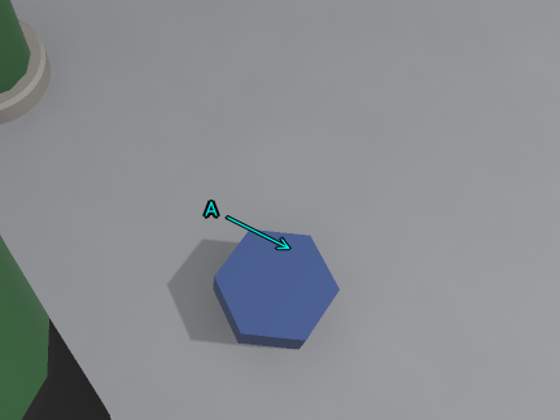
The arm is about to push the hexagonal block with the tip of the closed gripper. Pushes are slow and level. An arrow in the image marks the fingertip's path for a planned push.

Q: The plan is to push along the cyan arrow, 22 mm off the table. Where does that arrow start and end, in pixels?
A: From (227, 217) to (288, 248)

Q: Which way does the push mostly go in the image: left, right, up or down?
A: right

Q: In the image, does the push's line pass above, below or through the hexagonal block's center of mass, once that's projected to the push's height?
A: Above it

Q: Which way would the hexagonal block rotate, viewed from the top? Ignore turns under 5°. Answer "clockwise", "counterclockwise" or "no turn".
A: clockwise
